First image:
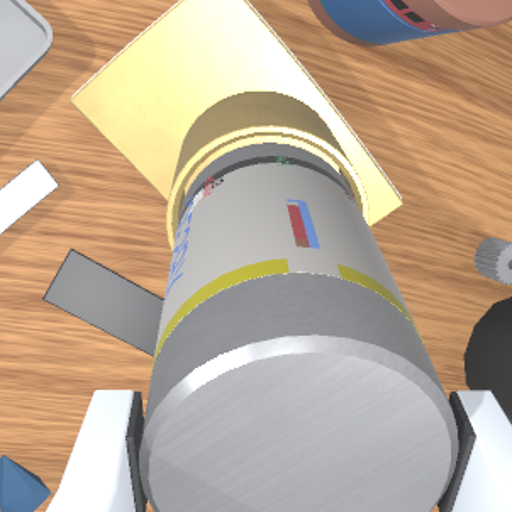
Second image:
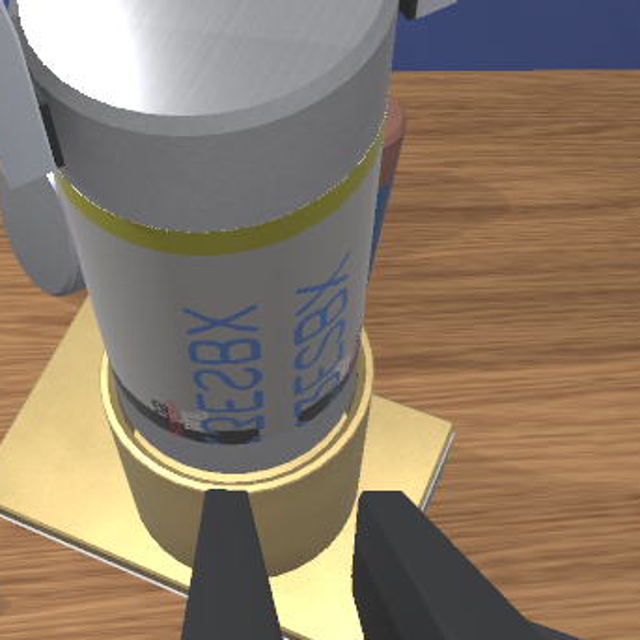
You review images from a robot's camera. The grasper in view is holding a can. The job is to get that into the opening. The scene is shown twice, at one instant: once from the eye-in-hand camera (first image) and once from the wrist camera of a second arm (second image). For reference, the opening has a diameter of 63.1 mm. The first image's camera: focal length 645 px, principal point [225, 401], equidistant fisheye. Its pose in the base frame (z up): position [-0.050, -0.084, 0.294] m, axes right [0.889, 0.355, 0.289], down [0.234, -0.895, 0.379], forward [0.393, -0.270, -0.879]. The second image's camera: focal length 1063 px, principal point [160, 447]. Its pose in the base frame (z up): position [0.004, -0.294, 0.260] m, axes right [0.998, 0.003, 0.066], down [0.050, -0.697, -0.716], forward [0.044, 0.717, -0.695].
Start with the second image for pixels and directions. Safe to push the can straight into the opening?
Yes. It's lined up and straight, so push it straight in.
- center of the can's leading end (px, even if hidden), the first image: [268, 226]
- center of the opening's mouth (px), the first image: [268, 224]
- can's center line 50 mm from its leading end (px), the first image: [278, 294]
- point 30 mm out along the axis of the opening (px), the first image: [274, 261]
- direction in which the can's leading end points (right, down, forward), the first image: [0.00, -0.62, 0.79]
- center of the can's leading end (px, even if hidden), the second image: [235, 368]
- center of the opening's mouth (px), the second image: [234, 367]
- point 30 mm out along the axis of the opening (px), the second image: [229, 303]
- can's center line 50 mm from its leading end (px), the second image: [225, 253]
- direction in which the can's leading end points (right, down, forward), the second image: [0.11, 0.43, 0.89]
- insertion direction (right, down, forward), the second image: [0.11, 0.44, 0.89]
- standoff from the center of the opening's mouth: 0 mm
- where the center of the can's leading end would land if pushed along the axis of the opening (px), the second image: [235, 369]
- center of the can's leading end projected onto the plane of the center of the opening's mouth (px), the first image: [268, 226]

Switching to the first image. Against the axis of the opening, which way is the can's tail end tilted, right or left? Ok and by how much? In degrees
0 degrees

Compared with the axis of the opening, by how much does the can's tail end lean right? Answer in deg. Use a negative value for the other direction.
0
